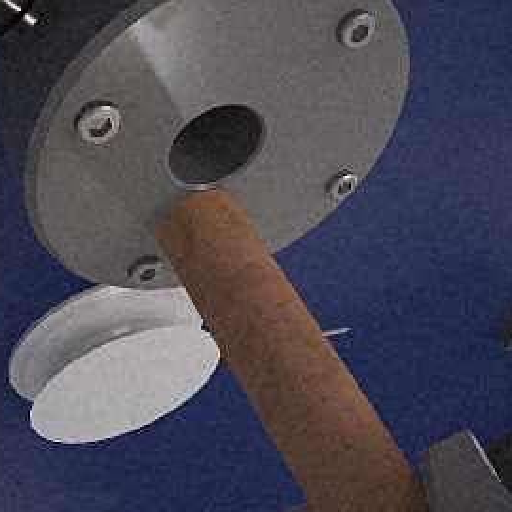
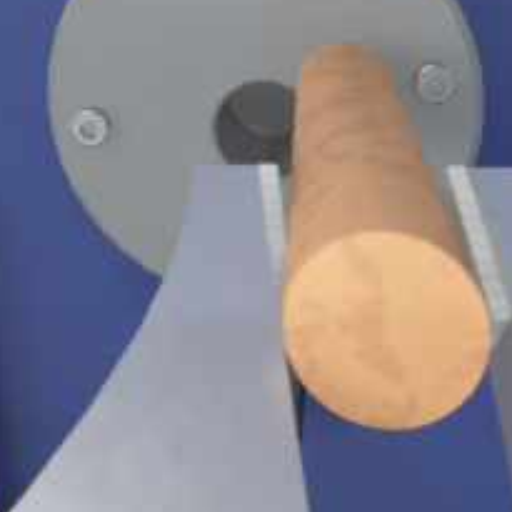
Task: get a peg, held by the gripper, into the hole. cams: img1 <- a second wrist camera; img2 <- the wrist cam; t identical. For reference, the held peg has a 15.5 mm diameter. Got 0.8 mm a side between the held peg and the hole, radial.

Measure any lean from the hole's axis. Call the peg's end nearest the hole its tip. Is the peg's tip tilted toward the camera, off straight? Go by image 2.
No.
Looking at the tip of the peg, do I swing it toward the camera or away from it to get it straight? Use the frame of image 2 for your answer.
Toward
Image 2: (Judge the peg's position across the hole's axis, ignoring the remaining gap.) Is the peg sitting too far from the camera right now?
No
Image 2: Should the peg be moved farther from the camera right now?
Yes
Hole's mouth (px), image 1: [217, 148]
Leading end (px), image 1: [195, 221]
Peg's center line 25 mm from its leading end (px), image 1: [264, 331]
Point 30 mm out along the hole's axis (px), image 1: [309, 285]
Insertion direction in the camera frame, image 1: [-0.45, -0.77, 0.46]
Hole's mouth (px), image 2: [265, 133]
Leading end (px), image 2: [345, 88]
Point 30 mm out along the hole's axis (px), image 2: [255, 206]
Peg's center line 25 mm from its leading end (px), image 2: [352, 132]
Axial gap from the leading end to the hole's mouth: 1.4 mm
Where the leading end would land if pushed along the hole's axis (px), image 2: [344, 86]
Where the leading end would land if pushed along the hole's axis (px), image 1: [192, 215]
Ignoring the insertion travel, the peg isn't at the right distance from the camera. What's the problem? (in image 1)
It's too far from the camera.
